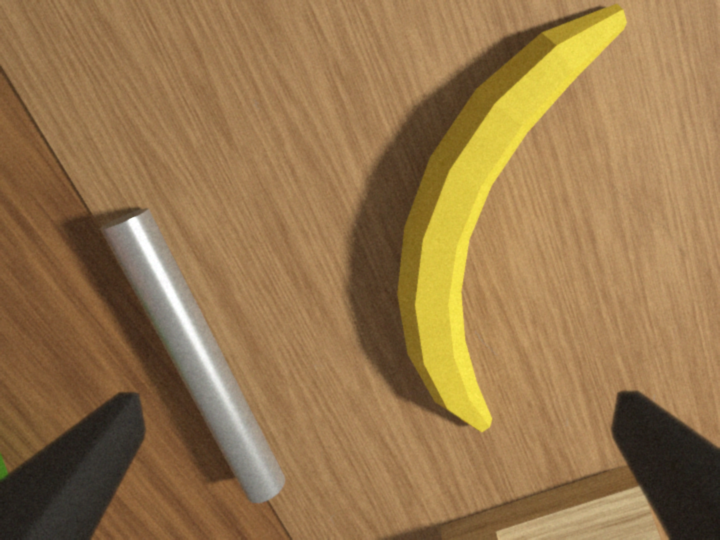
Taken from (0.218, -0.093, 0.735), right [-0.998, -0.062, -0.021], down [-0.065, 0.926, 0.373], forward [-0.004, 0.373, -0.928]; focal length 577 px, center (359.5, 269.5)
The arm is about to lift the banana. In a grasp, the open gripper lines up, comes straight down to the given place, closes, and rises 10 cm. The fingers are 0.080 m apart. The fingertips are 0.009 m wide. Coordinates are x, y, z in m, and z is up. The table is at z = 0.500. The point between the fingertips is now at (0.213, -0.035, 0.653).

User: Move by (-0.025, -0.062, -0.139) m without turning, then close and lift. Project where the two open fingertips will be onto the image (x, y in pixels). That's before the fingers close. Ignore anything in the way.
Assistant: (344, 37) and (571, 33)

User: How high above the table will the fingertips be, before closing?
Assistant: 0.014 m

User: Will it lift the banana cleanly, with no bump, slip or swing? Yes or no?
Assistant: No

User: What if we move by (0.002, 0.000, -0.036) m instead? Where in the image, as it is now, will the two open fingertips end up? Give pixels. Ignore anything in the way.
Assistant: (190, 316) and (541, 314)

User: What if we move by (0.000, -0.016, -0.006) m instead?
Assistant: (149, 309) and (621, 307)

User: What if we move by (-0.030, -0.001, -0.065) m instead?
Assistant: (337, 274) and (631, 272)

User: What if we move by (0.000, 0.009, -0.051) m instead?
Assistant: (218, 322) and (528, 320)

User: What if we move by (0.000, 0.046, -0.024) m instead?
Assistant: (194, 511) and (530, 512)

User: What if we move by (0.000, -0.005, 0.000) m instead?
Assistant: (140, 386) and (620, 385)
